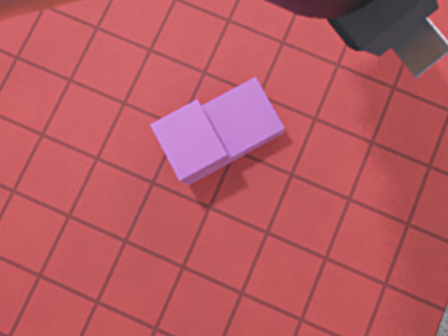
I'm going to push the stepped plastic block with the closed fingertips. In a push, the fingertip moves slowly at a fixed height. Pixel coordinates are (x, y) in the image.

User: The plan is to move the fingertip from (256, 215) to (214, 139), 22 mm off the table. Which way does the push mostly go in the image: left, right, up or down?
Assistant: up

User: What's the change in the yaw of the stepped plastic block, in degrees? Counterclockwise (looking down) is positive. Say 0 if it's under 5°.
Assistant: 0
